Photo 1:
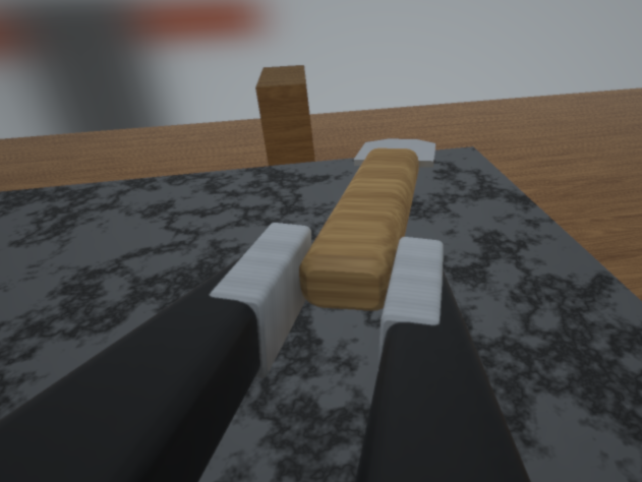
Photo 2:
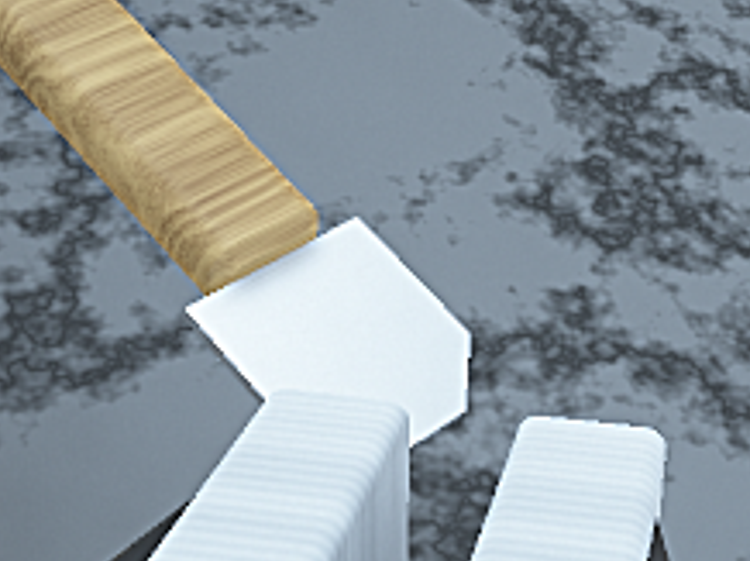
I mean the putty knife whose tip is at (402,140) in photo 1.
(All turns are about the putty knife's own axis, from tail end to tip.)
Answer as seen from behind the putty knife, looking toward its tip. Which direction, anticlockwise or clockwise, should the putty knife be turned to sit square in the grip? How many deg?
Clockwise, 4°

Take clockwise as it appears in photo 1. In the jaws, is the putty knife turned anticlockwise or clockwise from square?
Anticlockwise

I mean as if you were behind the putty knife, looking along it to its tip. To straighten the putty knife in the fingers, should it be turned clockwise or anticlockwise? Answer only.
Clockwise

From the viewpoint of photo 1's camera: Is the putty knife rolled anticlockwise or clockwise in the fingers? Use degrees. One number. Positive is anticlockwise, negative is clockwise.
4
